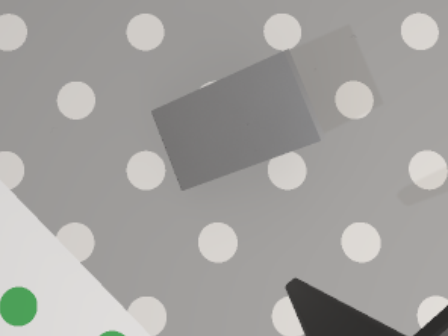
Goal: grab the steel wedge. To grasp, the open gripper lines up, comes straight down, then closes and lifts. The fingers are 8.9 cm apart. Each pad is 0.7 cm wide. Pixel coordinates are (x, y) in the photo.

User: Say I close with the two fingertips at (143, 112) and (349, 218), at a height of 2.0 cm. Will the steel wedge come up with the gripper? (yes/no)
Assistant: no
